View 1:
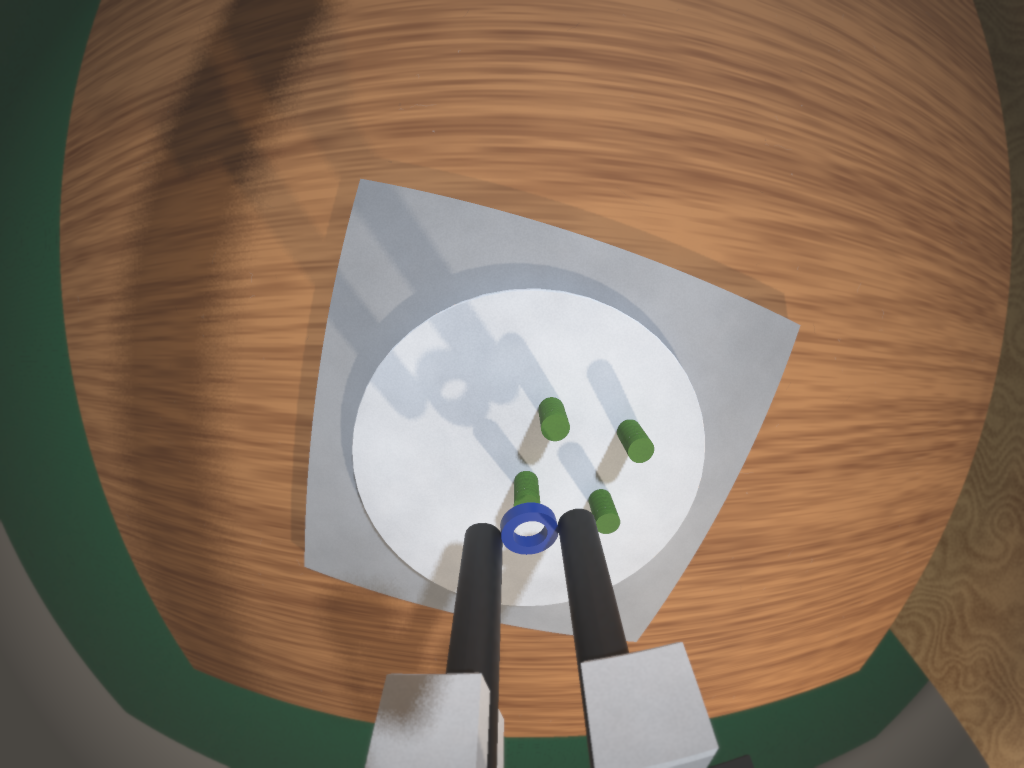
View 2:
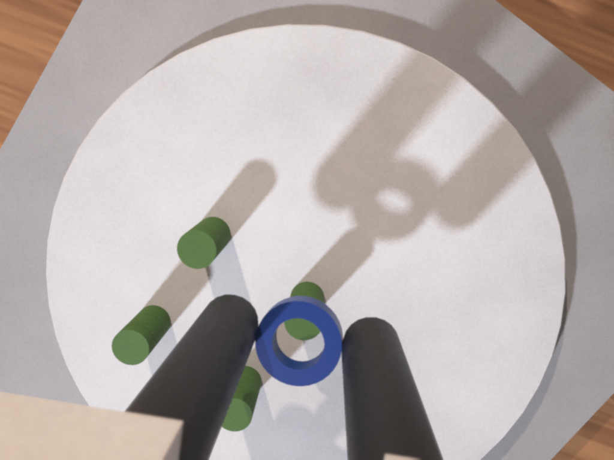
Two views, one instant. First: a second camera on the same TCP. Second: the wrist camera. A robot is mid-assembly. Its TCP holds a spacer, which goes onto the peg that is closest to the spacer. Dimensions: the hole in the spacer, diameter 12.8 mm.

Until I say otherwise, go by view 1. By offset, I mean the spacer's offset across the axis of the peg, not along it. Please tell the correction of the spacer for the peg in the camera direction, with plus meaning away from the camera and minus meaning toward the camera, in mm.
-0.8 mm
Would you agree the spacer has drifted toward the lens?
No
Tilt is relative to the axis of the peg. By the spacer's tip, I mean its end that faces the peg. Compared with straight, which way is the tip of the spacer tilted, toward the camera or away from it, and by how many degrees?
Toward the camera, 6°
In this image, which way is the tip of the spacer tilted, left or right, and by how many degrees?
Left, 6 degrees
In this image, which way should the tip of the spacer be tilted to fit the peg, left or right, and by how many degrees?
Right, 6 degrees
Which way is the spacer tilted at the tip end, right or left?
Left
